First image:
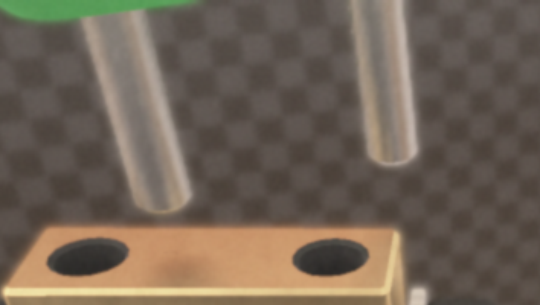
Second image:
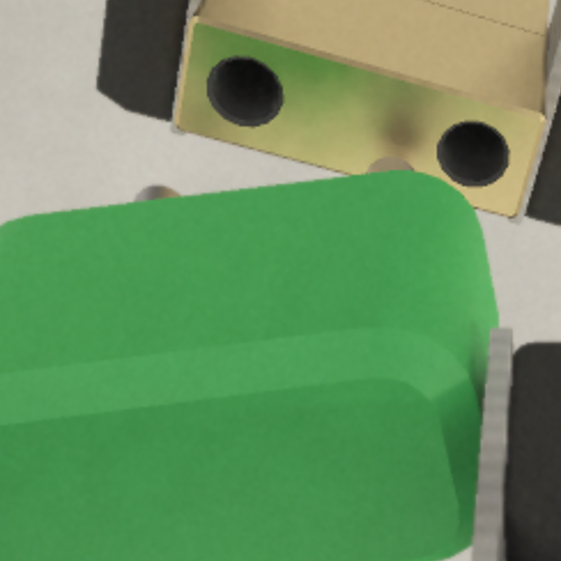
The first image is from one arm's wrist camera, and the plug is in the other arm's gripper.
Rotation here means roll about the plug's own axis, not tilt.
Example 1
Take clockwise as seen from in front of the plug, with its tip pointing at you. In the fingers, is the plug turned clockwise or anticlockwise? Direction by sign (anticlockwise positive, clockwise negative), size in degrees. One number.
-7

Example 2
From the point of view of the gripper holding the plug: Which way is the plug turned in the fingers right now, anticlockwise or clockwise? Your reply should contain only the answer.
anticlockwise
